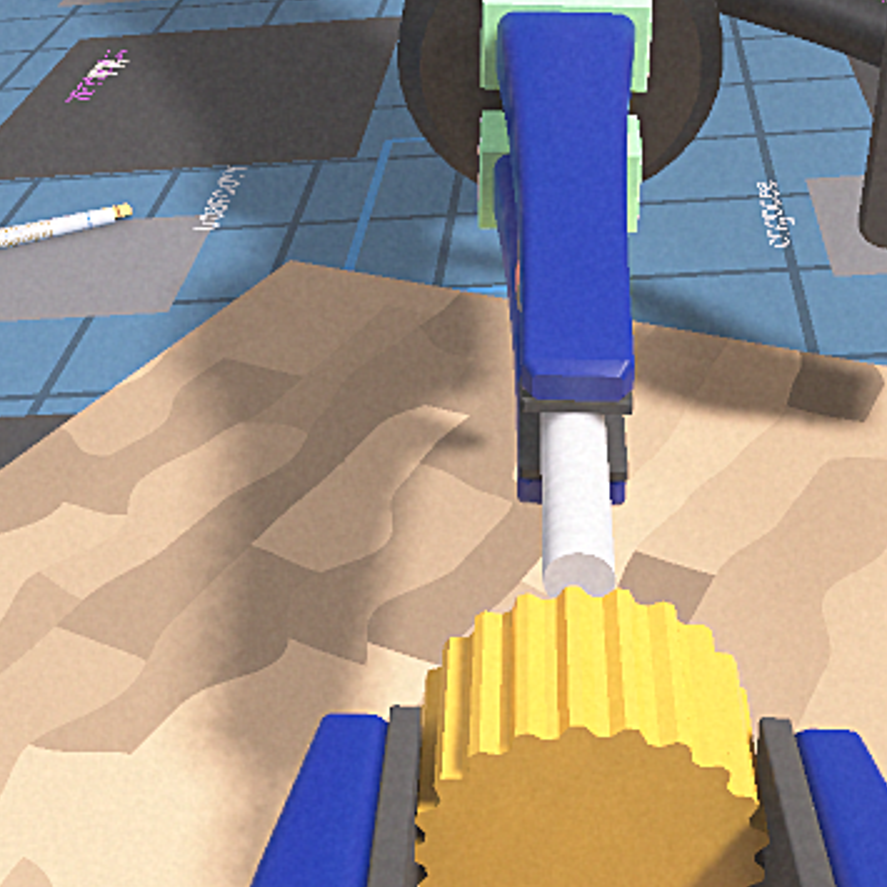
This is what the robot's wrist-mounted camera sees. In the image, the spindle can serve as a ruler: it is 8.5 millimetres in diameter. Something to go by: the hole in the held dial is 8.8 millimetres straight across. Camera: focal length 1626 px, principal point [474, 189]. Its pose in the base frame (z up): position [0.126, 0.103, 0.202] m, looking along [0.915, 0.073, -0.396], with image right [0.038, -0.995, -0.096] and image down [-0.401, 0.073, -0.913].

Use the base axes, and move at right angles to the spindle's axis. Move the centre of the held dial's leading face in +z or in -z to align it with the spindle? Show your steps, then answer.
Move right ≈ 0.1 mm, along [0.00, -1.00, -0.04]
Move away from the camera ≈ 31.7 mm, along [0.08, 0.04, -1.00]
z: 0.1 × -0.04 + 31.7 × -1.0 = -31.7 mm
=> -z
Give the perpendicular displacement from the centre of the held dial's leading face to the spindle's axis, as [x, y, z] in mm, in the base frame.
[2.4, 1.2, -31.6]
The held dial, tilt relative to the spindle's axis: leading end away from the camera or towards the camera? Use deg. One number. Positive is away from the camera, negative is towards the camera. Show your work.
If it were straight, the held dial would be seen about 46° from end-on
It's seen about 46° from end-on
Its rear end leans 46 - 46 = 0°
=> 0
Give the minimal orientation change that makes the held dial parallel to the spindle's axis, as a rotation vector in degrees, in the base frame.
[0, 0, 0]
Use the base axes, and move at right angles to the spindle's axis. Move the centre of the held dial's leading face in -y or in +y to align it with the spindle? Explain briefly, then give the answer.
Move right ≈ 0.1 mm, along [0.00, -1.00, -0.04]
Move away from the camera ≈ 31.7 mm, along [0.08, 0.04, -1.00]
y: 0.1 × -1.0 + 31.7 × 0.04 = 1.2 mm
=> +y
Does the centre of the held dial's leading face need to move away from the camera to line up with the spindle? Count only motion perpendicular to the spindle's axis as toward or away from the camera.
yes
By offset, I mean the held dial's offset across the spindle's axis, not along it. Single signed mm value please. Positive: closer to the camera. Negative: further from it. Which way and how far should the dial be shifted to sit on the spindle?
-31.7
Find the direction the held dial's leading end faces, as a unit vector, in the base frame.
[1.00, 0.00, 0.08]
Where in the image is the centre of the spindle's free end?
[579, 580]
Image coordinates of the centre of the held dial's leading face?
[583, 710]
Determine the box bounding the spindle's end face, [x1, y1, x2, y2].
[542, 552, 615, 608]
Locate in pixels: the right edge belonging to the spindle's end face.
[615, 579]
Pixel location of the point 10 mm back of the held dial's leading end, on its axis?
[587, 812]
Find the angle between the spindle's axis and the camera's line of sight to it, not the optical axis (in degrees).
42 deg
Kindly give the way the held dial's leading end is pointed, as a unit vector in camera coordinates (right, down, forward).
[0.03, -0.47, 0.88]
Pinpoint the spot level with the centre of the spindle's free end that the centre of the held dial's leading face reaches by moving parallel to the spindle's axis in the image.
[569, 352]
